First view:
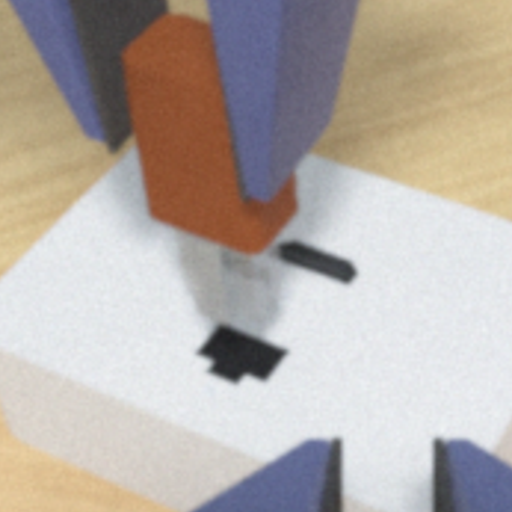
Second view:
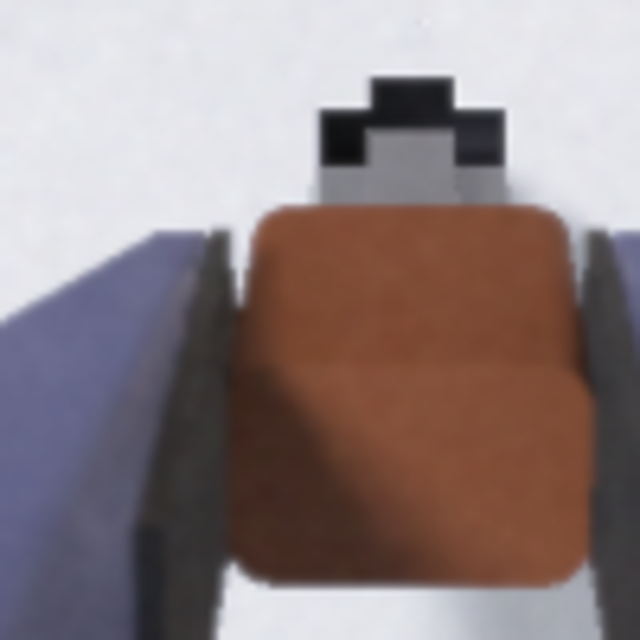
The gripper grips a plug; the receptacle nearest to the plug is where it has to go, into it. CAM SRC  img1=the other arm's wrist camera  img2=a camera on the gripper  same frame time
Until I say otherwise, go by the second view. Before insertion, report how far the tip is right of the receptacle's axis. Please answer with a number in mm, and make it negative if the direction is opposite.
0.0
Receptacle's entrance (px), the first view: [242, 352]
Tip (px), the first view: [234, 295]
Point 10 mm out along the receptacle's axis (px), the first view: [236, 303]
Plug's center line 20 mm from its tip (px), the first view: [220, 183]
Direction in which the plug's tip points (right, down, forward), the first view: [0.00, 0.65, 0.76]
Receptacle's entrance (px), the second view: [411, 163]
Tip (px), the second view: [411, 217]
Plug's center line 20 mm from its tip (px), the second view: [410, 333]
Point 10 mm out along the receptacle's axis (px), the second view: [411, 210]
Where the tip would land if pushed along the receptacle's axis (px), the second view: [411, 160]
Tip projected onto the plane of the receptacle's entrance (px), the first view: [241, 353]
